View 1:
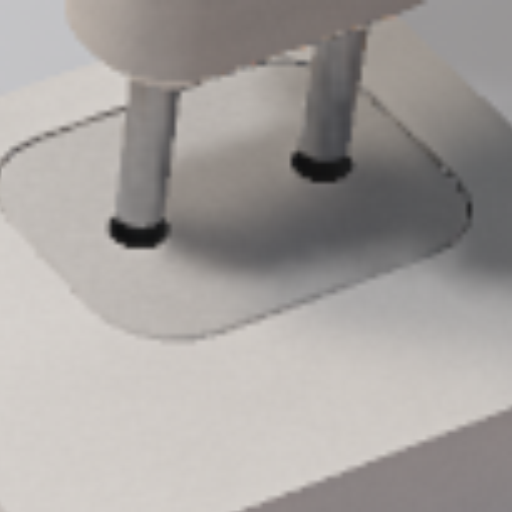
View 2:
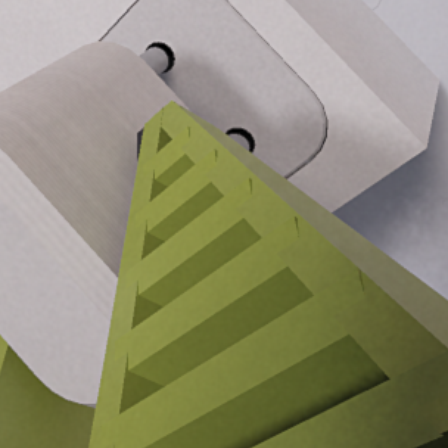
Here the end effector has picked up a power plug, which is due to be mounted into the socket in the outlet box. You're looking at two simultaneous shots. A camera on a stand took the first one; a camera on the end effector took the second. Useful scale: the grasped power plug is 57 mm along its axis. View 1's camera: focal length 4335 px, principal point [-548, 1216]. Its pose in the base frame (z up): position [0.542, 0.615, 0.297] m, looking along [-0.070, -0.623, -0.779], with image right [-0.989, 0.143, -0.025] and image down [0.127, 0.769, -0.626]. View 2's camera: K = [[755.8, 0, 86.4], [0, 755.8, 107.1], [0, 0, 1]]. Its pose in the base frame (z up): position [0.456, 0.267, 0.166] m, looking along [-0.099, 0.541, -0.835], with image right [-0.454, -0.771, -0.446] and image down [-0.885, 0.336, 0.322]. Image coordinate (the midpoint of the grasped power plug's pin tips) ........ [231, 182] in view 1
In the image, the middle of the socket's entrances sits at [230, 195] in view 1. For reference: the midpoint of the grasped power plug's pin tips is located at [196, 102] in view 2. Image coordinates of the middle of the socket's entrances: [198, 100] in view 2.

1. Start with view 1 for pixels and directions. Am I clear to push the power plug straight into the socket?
Yes. It's lined up and straight, so slide it straight in.
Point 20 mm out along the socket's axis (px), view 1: [257, 2]
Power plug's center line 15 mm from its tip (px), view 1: [252, 37]
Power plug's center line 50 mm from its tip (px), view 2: [45, 249]
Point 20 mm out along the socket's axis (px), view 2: [153, 144]
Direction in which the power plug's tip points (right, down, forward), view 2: [0.44, -0.32, 0.84]
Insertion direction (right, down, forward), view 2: [0.45, -0.32, 0.84]
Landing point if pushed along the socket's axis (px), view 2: [199, 99]
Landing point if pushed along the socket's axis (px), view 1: [230, 195]
